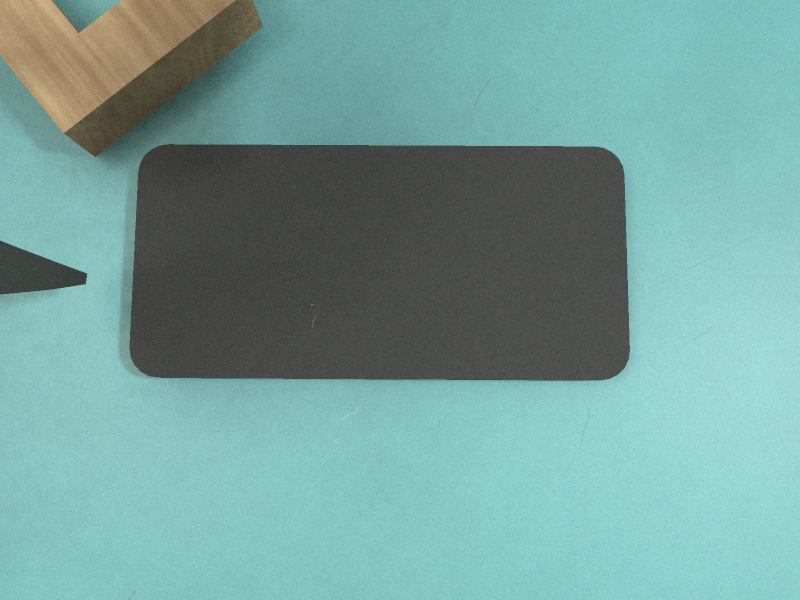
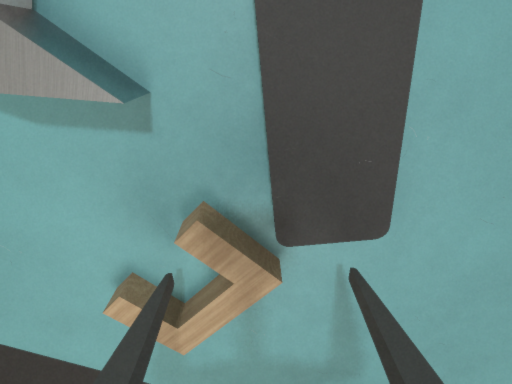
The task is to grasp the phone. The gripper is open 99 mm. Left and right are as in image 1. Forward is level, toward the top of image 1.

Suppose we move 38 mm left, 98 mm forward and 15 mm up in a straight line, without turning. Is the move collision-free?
Yes.
